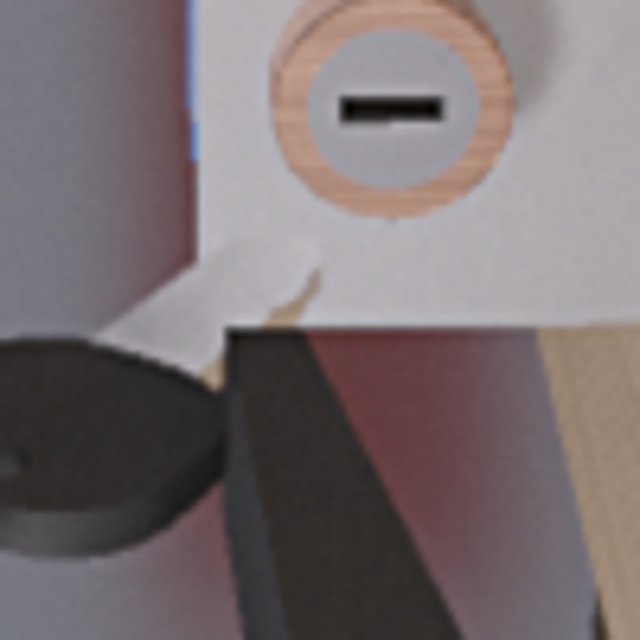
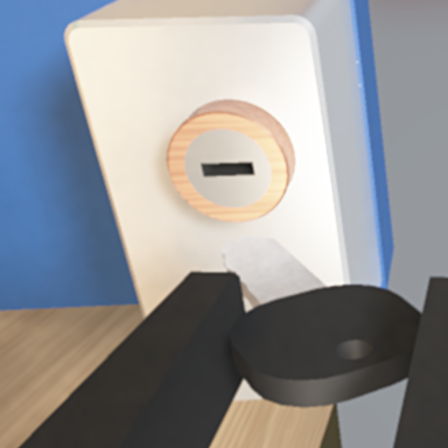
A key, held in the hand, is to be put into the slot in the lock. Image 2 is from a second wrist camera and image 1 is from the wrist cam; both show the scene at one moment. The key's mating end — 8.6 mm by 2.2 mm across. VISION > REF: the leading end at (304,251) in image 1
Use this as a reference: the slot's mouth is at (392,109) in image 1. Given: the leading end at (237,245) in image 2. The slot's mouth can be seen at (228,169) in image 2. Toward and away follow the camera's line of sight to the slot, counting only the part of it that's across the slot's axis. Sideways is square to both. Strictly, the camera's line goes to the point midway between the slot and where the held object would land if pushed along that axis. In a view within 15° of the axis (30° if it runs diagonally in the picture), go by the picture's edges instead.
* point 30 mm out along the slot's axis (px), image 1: (425,246)
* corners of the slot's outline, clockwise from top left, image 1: (340,96), (444,94), (444,122), (340,123)
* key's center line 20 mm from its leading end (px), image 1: (158,361)
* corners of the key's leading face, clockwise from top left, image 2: (227,240), (245,236), (248,250), (229,254)
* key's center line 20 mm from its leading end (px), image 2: (290,298)
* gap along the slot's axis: 30.7 mm
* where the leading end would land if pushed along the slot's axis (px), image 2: (279,167)
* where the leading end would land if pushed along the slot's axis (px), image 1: (288,110)
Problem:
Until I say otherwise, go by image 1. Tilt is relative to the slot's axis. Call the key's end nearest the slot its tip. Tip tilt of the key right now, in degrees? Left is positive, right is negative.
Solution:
-31°
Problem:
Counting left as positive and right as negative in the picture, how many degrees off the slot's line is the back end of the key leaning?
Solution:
31°
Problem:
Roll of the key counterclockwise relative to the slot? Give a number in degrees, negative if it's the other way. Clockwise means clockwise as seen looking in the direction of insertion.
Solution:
-2
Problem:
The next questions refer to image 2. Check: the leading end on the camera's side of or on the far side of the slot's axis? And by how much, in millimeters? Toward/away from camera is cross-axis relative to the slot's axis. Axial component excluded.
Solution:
5.3 mm to the camera's side
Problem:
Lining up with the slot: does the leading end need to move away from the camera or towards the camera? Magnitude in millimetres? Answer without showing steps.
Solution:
5.3 mm away
